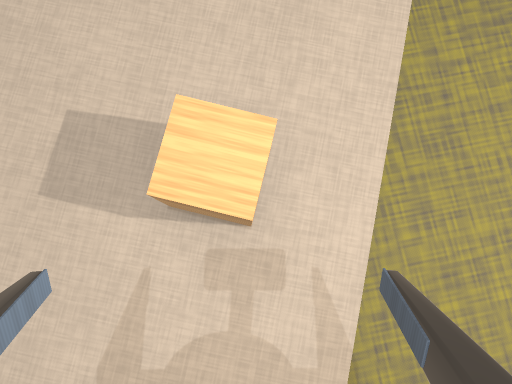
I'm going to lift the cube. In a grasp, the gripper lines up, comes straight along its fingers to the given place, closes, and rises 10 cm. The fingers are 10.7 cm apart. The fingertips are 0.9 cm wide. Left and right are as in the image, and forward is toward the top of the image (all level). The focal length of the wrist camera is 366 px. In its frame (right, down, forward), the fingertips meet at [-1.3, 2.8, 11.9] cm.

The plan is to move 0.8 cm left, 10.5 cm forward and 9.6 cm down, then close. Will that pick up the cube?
No.
